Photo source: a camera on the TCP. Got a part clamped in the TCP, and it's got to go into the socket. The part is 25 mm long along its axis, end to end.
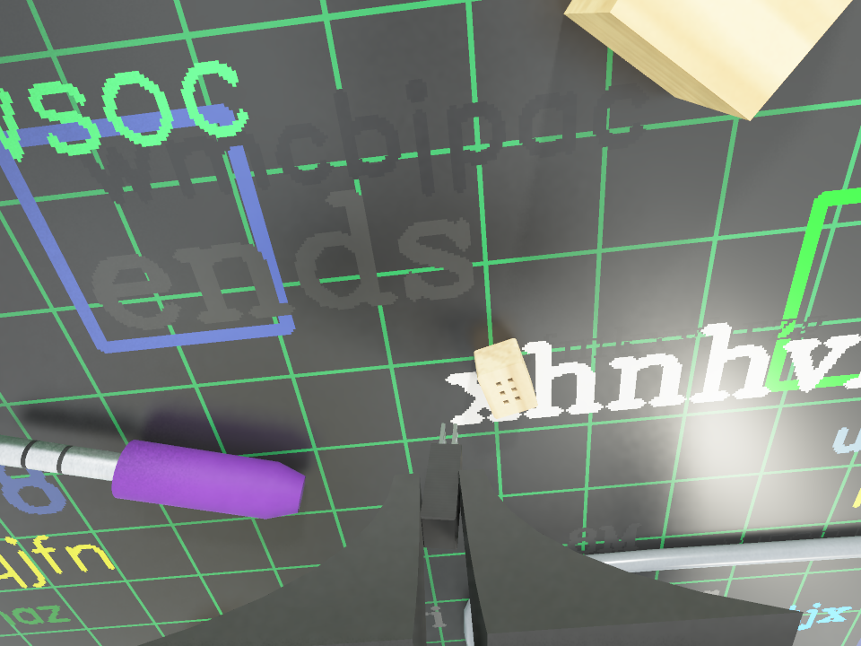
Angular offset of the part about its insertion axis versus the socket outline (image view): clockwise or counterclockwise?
clockwise
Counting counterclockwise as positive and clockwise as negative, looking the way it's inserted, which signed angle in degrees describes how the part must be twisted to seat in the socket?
19°
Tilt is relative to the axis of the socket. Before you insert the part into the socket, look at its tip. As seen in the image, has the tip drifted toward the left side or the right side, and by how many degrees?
The right side, 7 degrees
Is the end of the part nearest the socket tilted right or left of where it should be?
right
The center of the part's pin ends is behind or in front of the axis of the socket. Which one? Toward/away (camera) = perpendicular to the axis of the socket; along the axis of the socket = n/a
Behind
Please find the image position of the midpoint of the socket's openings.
x=508, y=391
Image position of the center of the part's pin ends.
x=449, y=433
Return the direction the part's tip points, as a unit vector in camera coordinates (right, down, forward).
[0.11, -0.54, 0.84]
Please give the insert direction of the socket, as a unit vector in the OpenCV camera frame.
[-0.01, -0.51, 0.86]
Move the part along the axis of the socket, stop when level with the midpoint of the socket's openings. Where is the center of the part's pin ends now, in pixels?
x=449, y=427
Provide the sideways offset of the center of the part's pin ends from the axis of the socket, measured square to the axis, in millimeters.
15 mm
